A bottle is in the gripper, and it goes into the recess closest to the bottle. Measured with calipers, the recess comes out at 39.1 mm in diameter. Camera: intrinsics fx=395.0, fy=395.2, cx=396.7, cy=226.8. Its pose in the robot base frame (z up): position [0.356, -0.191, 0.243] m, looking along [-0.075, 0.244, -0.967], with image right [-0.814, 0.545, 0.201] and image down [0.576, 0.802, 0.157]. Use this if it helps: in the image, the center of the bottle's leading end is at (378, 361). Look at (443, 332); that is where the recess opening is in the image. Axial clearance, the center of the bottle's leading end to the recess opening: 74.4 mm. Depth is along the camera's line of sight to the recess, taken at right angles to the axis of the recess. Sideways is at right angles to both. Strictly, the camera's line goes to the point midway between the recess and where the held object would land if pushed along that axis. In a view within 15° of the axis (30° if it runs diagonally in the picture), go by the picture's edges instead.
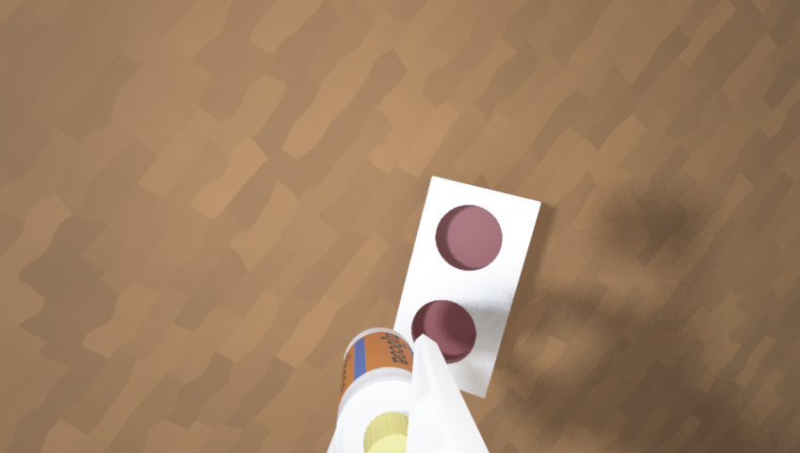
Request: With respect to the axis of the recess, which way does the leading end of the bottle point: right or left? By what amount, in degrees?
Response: Left, 15 deg
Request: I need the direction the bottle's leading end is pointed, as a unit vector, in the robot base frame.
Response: [0.01, 0.19, -0.98]
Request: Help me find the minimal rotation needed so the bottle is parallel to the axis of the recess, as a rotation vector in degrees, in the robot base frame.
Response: [9, 17, 3]
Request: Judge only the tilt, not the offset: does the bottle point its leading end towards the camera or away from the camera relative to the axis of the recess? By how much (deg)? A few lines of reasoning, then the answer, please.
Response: Leading end at (378, 361)
50 mm back along its center line: (387, 416)
If it were straight, that would be at (331, 423)
The difference has a component of 31.4 px towards the camera
At about 3.05 px/mm, that's 31.4 / 3.05 = 10.3 mm
Its rear end leans asin(10.3 / 50) = 12° that way, so its leading end points away from the camera
Final answer: Away, 12 deg
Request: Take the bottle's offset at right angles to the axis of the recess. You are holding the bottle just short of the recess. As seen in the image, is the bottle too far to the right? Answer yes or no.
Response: No
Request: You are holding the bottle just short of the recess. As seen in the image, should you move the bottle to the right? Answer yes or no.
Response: Yes
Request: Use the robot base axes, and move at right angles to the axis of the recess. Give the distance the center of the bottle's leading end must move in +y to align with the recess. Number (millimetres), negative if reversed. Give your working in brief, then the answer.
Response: Move right ≈ 20.2 mm, along [-0.40, 0.81, 0.43]
Move away from the camera ≈ -0.4 mm, along [0.87, 0.49, -0.11]
y: 20.2 × 0.81 + -0.4 × 0.49 = 16.2 mm
Final answer: 16.2
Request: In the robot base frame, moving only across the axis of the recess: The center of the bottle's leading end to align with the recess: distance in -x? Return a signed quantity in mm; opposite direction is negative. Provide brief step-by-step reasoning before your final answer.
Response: Move right ≈ 20.2 mm, along [-0.40, 0.81, 0.43]
Move away from the camera ≈ -0.4 mm, along [0.87, 0.49, -0.11]
x: 20.2 × -0.4 + -0.4 × 0.87 = -8.4 mm
Final answer: 8.4
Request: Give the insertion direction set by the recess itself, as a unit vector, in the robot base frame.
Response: [-0.29, 0.33, -0.90]
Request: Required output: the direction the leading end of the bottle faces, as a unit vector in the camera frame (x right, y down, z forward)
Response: [-0.10, 0.00, 1.00]
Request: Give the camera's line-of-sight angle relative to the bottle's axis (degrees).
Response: 19 deg
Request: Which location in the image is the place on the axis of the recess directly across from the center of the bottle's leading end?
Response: (420, 386)
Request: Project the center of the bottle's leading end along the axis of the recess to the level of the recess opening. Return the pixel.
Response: (413, 314)
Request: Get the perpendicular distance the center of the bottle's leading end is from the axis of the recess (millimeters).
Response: 20.2 mm
